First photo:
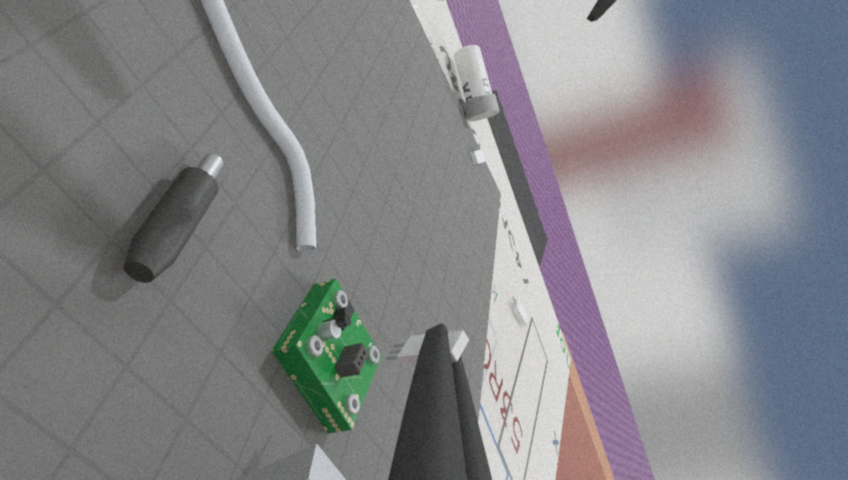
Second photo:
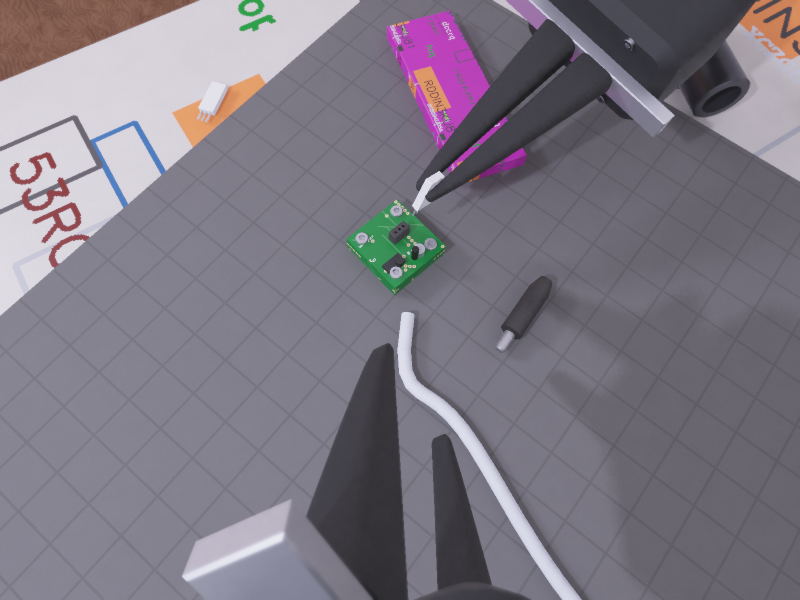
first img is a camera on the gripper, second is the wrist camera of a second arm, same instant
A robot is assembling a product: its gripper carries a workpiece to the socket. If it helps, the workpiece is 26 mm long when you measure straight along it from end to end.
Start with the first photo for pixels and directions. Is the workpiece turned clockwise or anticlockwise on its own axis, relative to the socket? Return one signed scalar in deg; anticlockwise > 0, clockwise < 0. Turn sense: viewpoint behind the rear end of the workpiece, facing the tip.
0
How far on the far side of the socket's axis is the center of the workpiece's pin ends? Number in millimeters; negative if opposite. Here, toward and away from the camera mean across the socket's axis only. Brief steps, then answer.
The first photo: tip at (390, 352), socket at (361, 358)
The second photo: tip at (416, 213), socket at (399, 229)
Let g be the gap along the axis, d the offset away from the first photo's camera, and s the offset downward in the first photo
s ≈ -0.2 mm
In the first photo it looks 8.5 mm out along the axis: 0.86 g + 0.52 d = 8.5
In the second photo it looks 7.4 mm across the axis (right is positive): -0.99 d - 0.16 s = 7.4
Solving: g = 14.4 mm, d = -7.4 mm
Final answer: -7.4
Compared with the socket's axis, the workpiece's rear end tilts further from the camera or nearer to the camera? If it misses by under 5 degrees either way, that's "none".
nearer
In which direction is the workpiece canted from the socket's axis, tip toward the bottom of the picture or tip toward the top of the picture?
up
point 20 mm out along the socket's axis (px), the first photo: (417, 347)
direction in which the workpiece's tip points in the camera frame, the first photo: [-0.76, 0.18, 0.62]
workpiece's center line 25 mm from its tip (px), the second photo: (434, 179)
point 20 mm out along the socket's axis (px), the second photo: (401, 207)
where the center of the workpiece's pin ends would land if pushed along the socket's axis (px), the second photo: (414, 228)
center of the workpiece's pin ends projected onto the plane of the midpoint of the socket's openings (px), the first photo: (349, 360)
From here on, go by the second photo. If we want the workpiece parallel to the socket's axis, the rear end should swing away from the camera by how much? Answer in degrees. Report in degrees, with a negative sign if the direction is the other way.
-7
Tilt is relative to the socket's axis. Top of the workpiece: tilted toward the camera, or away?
Away
